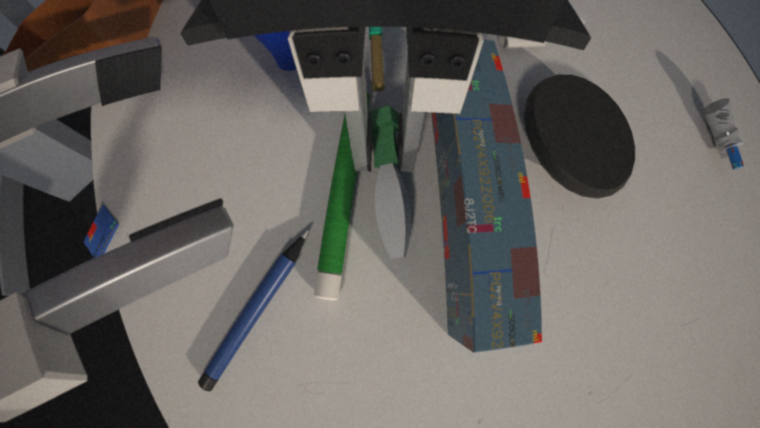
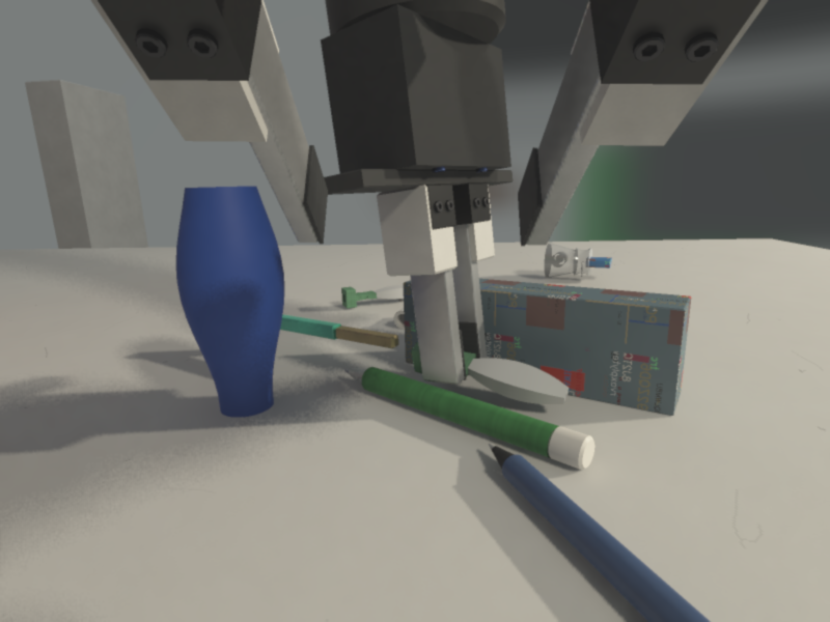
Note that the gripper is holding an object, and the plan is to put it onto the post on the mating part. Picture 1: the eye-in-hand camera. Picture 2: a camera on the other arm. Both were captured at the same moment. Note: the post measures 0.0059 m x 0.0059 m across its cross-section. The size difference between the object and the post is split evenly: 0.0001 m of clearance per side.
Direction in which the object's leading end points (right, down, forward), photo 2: [-0.87, -0.24, 0.43]
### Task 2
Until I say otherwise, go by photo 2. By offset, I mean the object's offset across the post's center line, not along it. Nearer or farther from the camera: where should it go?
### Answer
nearer
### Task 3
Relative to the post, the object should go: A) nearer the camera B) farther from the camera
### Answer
A
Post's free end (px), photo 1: (378, 89)
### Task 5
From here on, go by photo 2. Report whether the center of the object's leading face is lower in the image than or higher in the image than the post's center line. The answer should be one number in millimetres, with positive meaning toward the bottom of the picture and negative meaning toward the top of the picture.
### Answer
2.2
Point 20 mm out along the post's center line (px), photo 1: (380, 124)
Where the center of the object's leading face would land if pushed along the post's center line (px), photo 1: (380, 92)
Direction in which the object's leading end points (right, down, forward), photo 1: [-0.11, -0.99, 0.08]
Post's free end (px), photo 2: (396, 342)
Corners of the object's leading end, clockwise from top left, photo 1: (360, 113), (389, 104), (401, 114), (374, 121)
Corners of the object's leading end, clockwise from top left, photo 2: (425, 329), (428, 351), (414, 372), (410, 350)
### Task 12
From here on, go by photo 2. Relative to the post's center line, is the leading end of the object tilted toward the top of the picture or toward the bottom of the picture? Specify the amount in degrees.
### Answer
Up, 6 degrees
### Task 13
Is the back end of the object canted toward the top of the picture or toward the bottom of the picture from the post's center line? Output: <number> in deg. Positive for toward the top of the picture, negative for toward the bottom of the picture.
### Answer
-6
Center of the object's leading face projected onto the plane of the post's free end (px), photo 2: (398, 346)
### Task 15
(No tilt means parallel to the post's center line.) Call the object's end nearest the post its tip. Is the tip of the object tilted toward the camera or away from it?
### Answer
toward
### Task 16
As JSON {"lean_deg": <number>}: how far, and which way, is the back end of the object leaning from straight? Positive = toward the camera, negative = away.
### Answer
{"lean_deg": -7}
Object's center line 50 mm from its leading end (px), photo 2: (522, 382)
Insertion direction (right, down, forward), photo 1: [-0.04, -0.97, 0.22]
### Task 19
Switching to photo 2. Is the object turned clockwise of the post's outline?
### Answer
No.
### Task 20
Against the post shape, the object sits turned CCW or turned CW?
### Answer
CCW
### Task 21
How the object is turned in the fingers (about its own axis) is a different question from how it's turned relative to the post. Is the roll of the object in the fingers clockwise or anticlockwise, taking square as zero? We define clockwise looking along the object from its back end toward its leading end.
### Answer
Anticlockwise
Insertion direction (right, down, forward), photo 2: [-0.84, -0.11, 0.53]
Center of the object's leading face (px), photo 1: (381, 113)
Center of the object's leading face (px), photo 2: (420, 350)
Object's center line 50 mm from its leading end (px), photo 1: (393, 216)
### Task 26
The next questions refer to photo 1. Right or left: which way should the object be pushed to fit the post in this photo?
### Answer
It should be pushed to the left.
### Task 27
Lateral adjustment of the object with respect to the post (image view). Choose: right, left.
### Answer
Left
